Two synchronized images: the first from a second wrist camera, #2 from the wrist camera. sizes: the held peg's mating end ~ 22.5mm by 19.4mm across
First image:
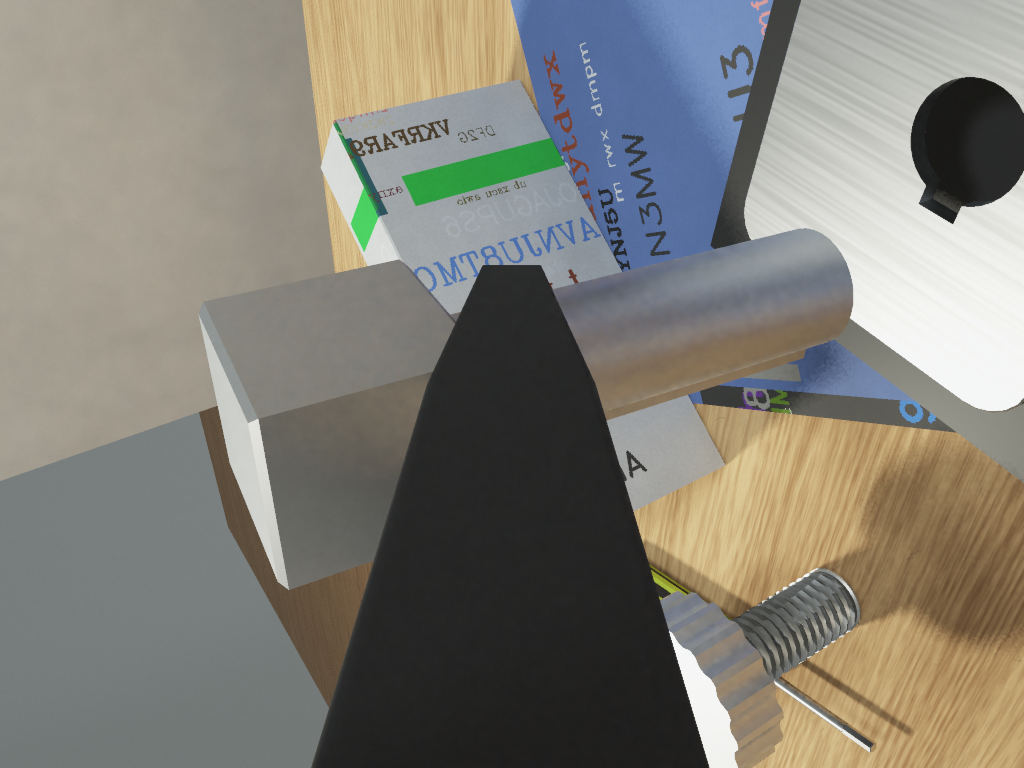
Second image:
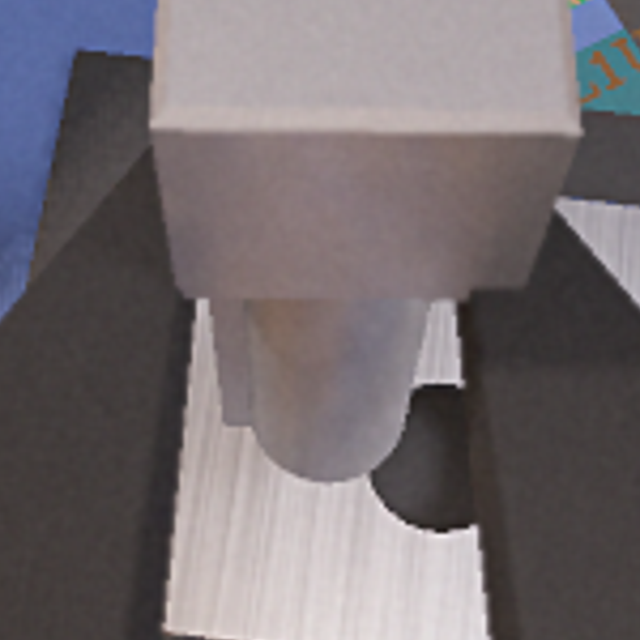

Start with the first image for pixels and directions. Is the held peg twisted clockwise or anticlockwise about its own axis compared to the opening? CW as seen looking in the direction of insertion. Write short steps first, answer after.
Across its tip, its midline runs from (795, 343) to (823, 224)
Matched to the opening, that would run from (790, 338) to (830, 228)
So it's rolled about 7° anticlockwise
So: Anticlockwise
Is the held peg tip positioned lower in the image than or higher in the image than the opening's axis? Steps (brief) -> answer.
Tip at (809, 286), opening at (966, 143)
Gap along the axis ≈ 35.2 mm
Pushed straight in, it lands at (943, 232)
Its miss has a component of 74.4 px toward the bottom of the picture
Scale that way ≈ 5.64 px/mm
Offset = 74.4 / 5.64 = 13.2 mm
So: Lower
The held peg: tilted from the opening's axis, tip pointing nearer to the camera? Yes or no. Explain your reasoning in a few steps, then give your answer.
Tip at (809, 286)
50 mm back along its center line: (545, 360)
If it were straight, that would be at (564, 385)
The difference has a component of 10.9 px further from the camera
At about 3.37 px/mm, that's 10.9 / 3.37 = 3.2 mm
Its rear end leans asin(3.2 / 50) = 4° that way, so its tip points nearer to the camera
So: Yes
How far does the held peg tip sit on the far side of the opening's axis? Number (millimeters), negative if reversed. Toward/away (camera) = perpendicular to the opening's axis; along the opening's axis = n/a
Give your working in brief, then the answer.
Tip at (809, 286), opening at (966, 143)
Gap along the axis ≈ 35.2 mm
Pushed straight in, it lands at (943, 232)
Its miss has a component of 52.2 px further from the camera
Scale that way ≈ 5.13 px/mm
Offset = 52.2 / 5.13 = 10.2 mm
So: +10.2
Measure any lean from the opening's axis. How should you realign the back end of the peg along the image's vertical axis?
Tilt it down
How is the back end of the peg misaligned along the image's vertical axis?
Tilted up
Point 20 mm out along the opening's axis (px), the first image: (890, 169)
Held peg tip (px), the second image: (327, 407)
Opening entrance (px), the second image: (440, 456)
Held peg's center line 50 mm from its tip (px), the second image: (341, 233)
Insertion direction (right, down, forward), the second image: [0.00, 0.34, 0.94]
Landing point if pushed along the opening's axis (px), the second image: (327, 460)
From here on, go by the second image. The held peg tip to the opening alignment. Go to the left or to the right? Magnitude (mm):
Right, 16.6 mm
